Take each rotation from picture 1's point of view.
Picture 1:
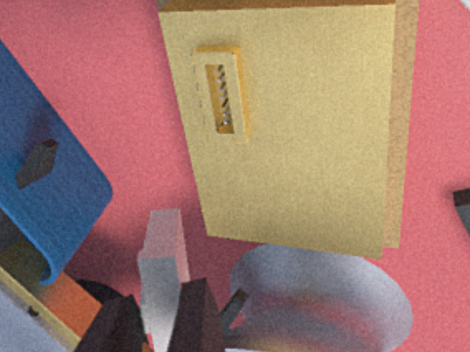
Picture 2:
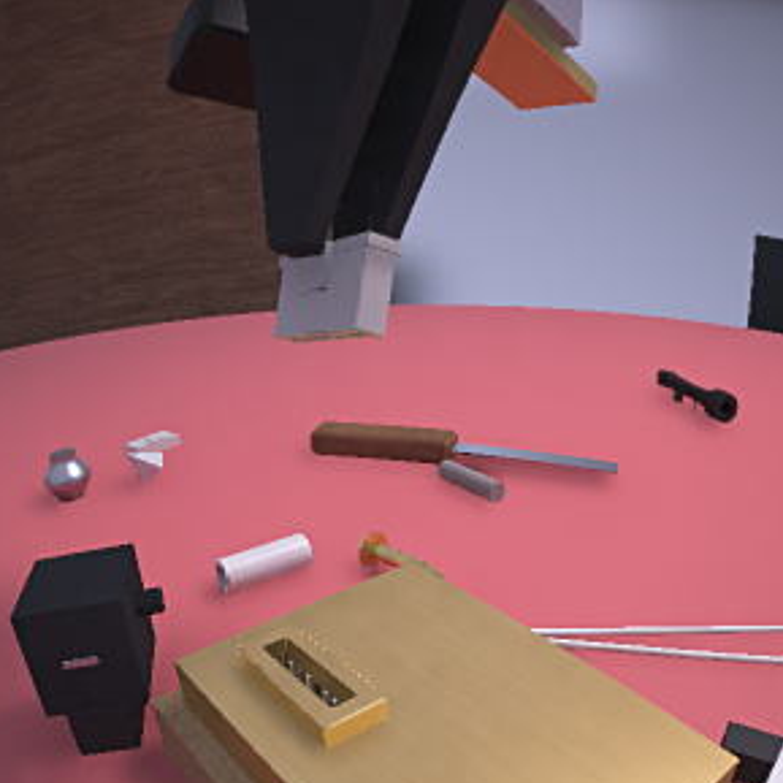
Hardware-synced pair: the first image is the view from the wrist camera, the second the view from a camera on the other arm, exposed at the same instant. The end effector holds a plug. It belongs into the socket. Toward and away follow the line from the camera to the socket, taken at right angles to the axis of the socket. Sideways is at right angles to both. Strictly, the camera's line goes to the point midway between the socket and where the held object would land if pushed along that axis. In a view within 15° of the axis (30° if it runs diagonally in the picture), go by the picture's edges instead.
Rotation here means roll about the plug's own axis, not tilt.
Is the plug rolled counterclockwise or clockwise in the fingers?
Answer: clockwise
